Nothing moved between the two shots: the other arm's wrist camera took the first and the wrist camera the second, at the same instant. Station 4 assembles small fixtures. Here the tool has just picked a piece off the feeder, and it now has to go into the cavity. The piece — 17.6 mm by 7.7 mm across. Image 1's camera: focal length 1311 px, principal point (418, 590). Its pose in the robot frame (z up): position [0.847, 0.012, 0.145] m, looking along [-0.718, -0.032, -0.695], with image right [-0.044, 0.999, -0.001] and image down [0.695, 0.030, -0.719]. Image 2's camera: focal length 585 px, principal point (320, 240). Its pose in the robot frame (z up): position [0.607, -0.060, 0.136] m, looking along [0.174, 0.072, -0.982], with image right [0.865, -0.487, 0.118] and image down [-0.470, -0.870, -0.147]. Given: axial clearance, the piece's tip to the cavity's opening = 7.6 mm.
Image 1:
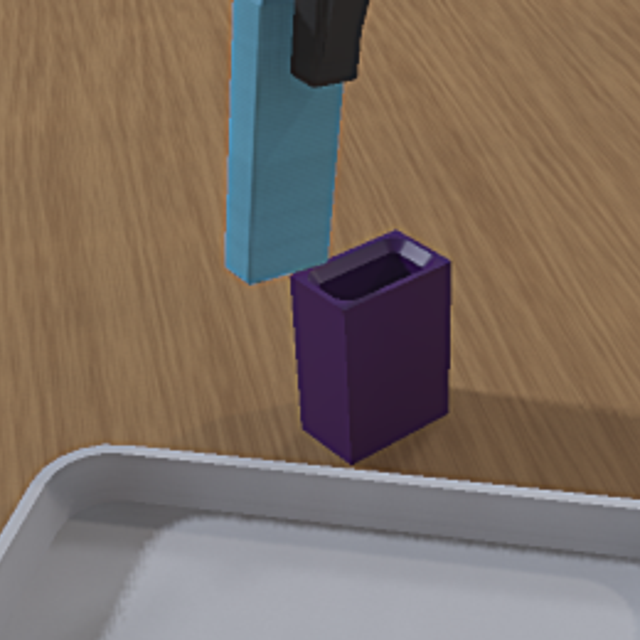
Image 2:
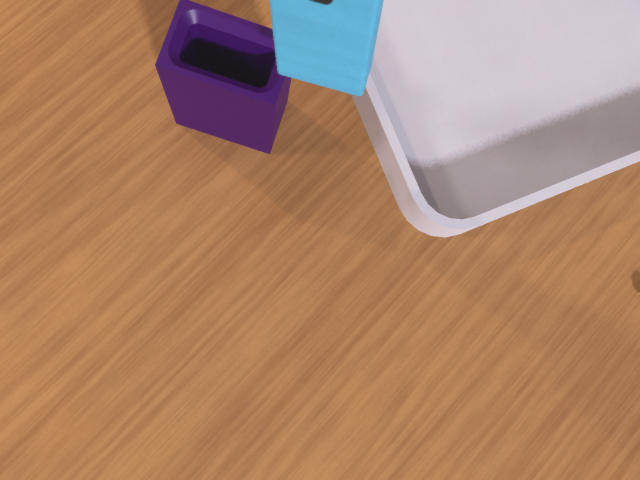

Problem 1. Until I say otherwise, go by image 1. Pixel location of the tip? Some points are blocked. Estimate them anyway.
(276, 267)
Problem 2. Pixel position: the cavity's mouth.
(371, 268)
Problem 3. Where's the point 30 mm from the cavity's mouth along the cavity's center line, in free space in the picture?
(366, 111)
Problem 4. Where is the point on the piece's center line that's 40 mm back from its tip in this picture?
(290, 34)
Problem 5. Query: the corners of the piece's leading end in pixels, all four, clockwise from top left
(230, 271), (302, 250), (322, 264), (249, 285)
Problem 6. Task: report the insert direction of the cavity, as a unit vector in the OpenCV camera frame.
[0.00, 0.72, 0.70]
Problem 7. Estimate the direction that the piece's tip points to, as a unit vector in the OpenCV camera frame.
[-0.13, 0.74, 0.66]
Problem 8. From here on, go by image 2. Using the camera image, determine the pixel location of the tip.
(324, 70)
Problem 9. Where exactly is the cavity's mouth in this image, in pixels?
(227, 51)
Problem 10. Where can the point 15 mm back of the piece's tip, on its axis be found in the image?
(325, 26)
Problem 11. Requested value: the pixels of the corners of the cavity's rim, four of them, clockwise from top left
(190, 15), (279, 46), (265, 86), (175, 56)
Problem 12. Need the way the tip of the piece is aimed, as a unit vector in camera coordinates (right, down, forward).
[-0.01, 0.23, 0.97]
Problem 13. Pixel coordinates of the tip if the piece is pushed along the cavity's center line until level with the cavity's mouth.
(319, 86)
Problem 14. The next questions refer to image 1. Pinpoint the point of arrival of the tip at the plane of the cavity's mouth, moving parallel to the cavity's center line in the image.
(279, 305)
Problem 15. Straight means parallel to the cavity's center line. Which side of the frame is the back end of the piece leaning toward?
Right
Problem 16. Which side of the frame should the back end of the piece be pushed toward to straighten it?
Left
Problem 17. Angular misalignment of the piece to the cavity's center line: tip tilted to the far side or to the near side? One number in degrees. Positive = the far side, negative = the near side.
-2
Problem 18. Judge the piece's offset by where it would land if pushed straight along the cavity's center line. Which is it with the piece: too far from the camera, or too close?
Too close to the camera, 11.6 mm.
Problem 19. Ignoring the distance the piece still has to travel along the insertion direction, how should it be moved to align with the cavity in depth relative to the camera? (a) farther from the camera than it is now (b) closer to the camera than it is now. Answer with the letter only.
a
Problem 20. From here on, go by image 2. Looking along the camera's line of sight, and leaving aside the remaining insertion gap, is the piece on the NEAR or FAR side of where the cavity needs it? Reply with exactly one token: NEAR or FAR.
NEAR
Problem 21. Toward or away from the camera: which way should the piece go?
Away from the camera
